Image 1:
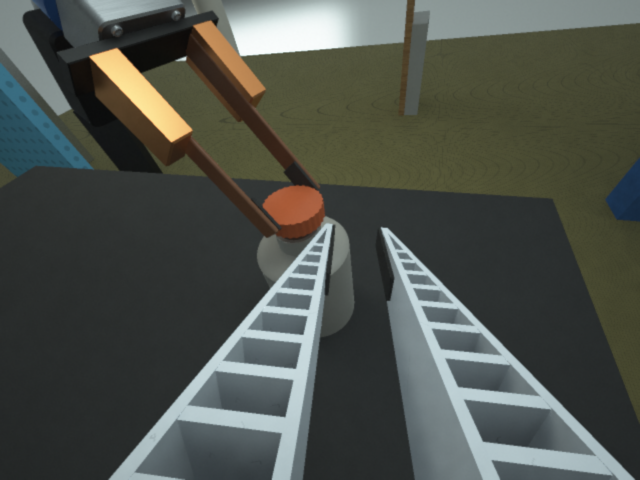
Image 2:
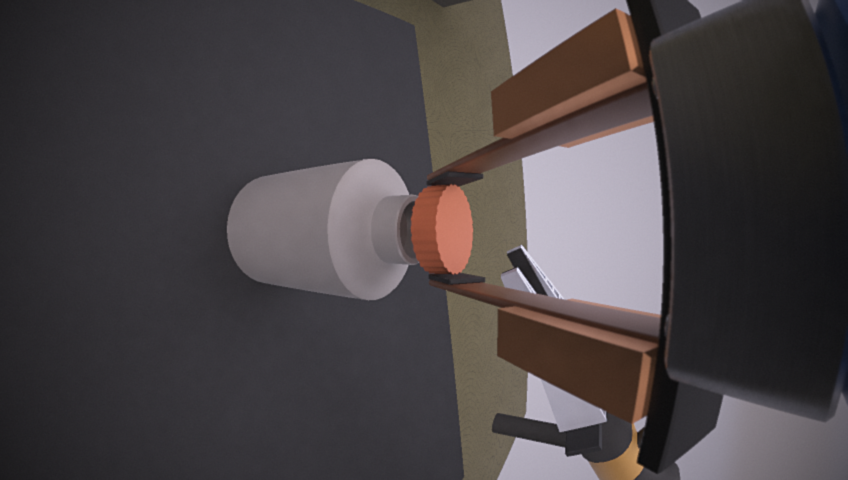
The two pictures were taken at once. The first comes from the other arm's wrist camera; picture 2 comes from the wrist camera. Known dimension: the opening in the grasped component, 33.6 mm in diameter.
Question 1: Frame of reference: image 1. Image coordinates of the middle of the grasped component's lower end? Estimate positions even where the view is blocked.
(295, 216)
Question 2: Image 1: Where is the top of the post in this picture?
(296, 225)
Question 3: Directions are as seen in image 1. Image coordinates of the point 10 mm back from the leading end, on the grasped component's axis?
(292, 205)
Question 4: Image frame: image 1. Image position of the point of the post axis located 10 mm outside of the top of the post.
(293, 215)
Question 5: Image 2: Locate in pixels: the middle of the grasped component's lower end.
(433, 229)
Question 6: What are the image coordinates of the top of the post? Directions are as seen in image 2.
(415, 229)
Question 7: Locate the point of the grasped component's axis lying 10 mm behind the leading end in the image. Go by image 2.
(453, 229)
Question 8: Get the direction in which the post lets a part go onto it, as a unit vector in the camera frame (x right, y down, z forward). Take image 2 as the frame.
[-0.87, -0.03, 0.49]
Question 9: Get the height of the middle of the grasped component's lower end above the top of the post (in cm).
0.88
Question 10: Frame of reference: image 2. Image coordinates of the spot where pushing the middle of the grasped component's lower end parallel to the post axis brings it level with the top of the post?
(416, 229)
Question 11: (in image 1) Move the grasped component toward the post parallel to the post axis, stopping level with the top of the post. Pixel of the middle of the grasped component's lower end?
(298, 226)
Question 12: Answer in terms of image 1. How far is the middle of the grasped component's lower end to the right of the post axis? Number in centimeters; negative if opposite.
0.08
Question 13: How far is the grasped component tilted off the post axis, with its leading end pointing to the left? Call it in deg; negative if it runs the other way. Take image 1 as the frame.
1
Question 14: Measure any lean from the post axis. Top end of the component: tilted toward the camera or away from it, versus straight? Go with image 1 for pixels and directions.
Away
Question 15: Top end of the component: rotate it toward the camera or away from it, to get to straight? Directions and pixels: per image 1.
Toward
